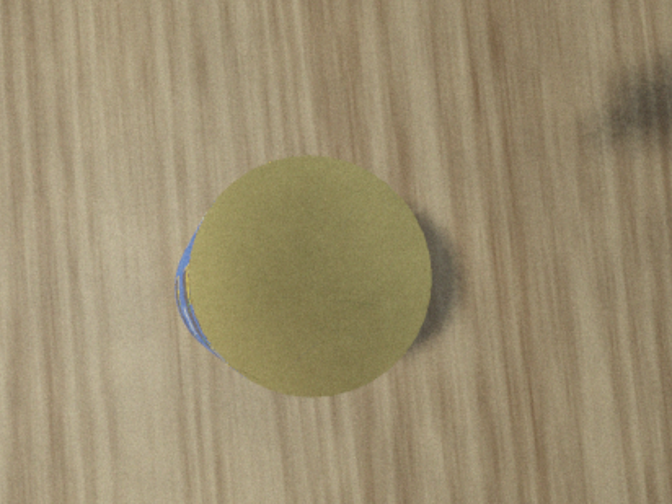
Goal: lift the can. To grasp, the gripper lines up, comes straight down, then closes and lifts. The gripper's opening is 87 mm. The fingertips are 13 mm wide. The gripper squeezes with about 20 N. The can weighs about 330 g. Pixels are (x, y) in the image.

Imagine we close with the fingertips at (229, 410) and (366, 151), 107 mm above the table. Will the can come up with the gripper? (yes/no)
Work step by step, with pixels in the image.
Way in: clear.
The fingers overlap it by 15 mm from their tips.
Width at the pads: 65 mm
Once gripped, the pads press on it head-on.
Weight: about 330 g
Center of mass: (270, 283), 1 mm horizontally from the middle of where it's gripped
The pads can hold that.
Answer: yes
